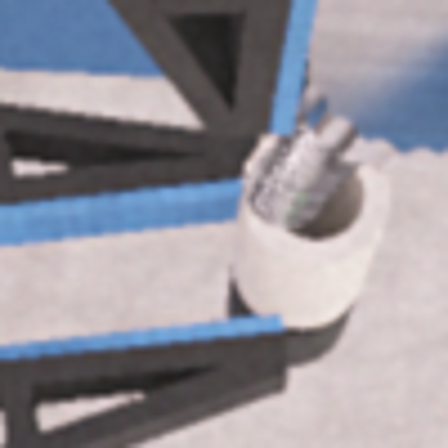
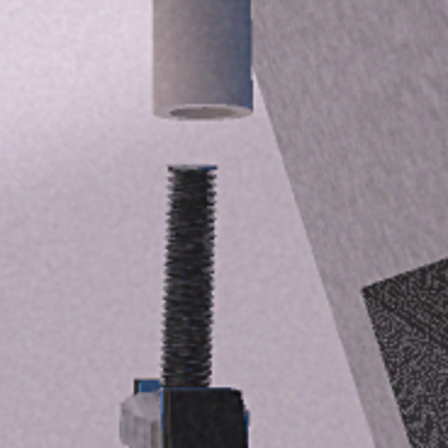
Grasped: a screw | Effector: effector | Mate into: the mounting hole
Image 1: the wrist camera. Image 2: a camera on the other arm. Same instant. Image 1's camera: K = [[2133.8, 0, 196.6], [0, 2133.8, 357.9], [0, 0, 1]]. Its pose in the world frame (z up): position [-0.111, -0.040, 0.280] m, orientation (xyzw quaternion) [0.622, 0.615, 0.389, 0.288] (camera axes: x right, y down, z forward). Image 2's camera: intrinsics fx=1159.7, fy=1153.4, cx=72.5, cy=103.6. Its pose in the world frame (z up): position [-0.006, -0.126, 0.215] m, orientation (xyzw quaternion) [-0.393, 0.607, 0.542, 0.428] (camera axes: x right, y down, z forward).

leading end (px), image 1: (281, 193)
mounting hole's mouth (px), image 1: (315, 194)
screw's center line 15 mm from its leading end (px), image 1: (350, 114)
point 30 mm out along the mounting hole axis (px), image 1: (359, 19)
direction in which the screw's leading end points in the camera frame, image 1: [-0.22, 0.22, 0.95]
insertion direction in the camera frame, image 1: [-0.02, 0.22, 0.97]
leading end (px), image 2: (192, 164)
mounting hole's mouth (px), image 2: (202, 113)
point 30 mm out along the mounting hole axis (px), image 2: (206, 433)
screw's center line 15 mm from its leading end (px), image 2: (187, 323)
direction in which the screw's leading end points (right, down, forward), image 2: [0.03, -1.00, -0.01]
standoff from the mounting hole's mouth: 5.4 mm
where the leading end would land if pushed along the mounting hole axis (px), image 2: (192, 107)
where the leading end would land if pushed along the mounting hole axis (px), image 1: (276, 218)

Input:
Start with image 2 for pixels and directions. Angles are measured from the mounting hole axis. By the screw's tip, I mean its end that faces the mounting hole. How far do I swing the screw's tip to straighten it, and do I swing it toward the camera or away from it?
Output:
11°, away from the camera

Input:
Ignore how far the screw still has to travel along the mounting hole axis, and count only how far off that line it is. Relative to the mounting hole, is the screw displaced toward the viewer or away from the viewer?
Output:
Toward the viewer

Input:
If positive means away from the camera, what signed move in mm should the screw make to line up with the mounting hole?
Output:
+2.9 mm
